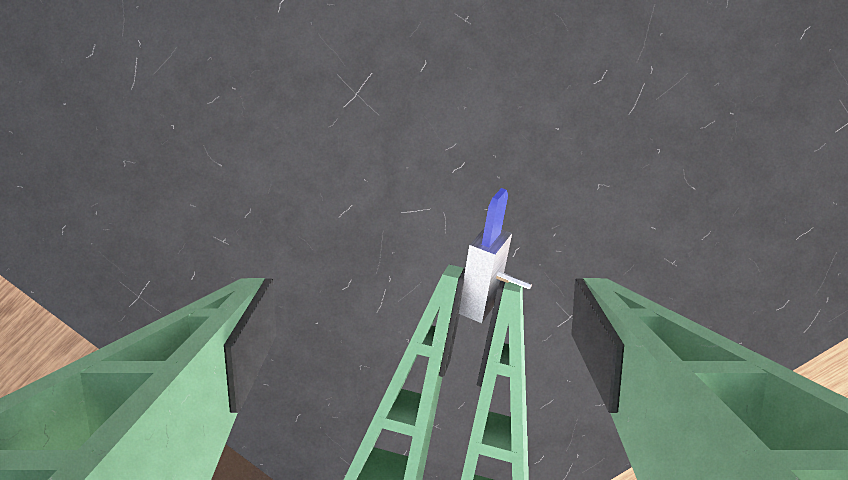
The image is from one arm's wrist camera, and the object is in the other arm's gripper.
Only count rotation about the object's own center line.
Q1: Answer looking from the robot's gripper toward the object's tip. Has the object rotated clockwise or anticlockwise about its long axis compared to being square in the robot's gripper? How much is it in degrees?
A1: 14° anticlockwise
